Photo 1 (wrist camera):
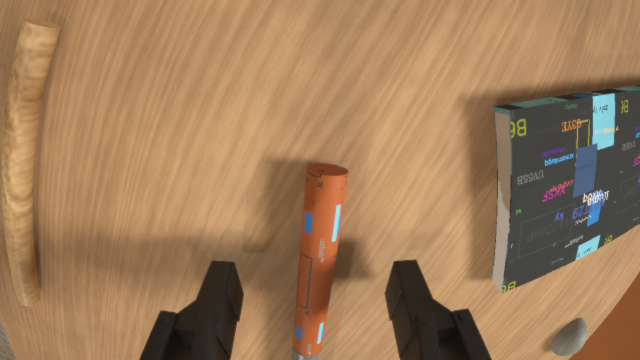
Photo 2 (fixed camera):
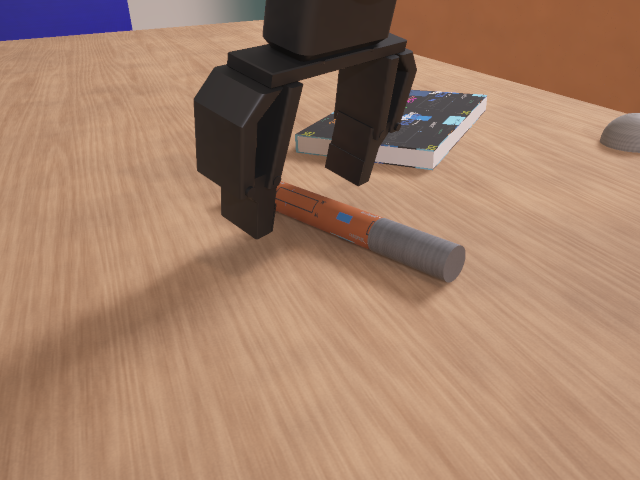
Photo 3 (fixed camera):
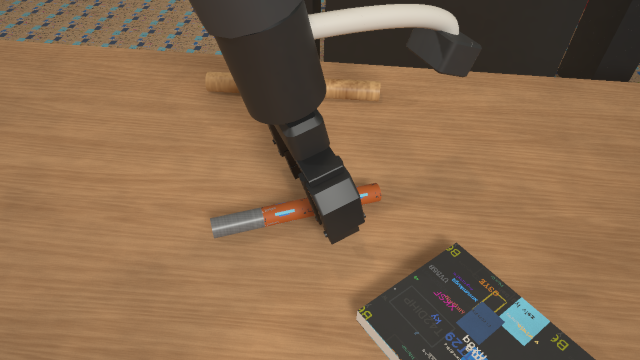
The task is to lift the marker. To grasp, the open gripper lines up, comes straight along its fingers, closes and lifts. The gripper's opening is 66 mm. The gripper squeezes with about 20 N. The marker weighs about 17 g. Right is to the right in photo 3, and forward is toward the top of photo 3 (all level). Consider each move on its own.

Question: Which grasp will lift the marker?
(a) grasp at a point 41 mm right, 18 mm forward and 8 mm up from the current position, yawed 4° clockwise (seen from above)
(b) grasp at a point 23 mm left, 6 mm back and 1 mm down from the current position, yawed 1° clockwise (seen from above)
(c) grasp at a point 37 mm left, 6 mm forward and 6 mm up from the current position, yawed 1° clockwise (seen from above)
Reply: (b)

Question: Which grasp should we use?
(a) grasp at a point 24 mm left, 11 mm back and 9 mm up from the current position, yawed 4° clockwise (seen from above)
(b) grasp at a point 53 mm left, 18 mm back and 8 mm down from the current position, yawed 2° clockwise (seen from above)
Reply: (b)

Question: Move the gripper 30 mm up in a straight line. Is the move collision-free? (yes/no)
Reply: yes

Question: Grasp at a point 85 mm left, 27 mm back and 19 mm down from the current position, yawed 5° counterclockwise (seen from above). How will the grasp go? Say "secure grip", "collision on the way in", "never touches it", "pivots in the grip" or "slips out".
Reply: collision on the way in

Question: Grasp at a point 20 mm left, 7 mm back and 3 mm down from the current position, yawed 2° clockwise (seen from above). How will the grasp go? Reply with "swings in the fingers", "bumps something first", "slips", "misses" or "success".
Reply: success

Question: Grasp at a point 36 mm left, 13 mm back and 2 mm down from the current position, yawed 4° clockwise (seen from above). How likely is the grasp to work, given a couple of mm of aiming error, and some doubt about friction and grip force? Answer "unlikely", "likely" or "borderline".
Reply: likely

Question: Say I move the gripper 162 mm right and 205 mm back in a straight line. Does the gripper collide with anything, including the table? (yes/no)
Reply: yes

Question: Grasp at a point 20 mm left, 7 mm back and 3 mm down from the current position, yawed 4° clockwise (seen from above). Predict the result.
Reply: It's held firmly, and lifts cleanly.

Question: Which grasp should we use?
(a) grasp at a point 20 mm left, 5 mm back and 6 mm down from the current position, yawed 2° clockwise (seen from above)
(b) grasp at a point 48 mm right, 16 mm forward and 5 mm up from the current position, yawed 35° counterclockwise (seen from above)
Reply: (a)

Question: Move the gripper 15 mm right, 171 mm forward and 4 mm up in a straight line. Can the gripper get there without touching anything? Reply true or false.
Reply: false

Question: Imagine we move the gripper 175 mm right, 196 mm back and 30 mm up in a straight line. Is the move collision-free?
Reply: No
